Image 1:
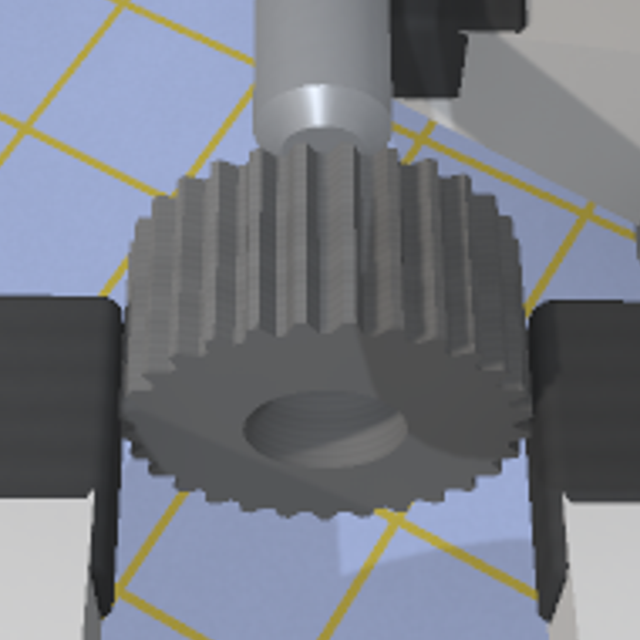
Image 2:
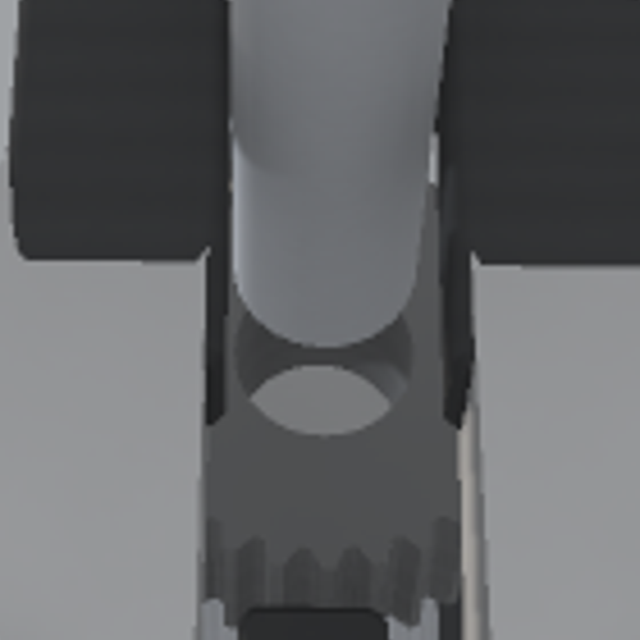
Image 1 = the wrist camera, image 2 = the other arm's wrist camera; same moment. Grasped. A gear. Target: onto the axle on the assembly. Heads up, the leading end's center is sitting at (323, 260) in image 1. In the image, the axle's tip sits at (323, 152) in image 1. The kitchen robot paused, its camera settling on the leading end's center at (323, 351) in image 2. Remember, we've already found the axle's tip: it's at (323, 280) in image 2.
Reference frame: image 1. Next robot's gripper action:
It's lined up and straight, so push it straight on.
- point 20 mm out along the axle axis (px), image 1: (325, 409)
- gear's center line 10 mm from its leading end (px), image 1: (324, 393)
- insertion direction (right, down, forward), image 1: [0.01, -0.85, 0.52]
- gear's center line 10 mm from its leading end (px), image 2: (319, 424)
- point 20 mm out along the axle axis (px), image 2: (315, 432)
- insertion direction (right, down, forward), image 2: [0.01, -0.56, -0.83]
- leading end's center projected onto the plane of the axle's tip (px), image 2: (328, 280)
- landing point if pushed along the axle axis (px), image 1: (322, 154)
